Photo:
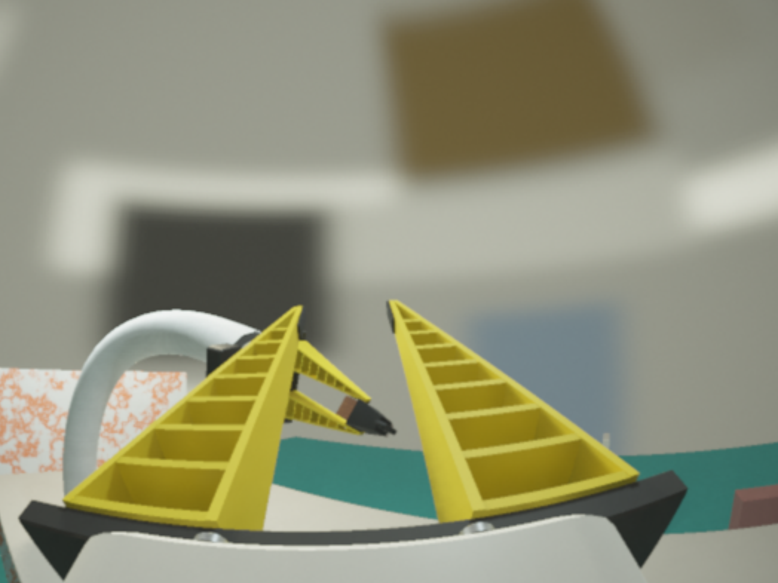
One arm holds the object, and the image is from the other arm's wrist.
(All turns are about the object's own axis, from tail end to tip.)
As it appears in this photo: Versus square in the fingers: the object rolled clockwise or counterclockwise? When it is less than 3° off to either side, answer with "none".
Clockwise
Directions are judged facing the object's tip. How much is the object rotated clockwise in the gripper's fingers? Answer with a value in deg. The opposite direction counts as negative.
27
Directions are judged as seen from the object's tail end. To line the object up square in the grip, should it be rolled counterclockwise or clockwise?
Clockwise
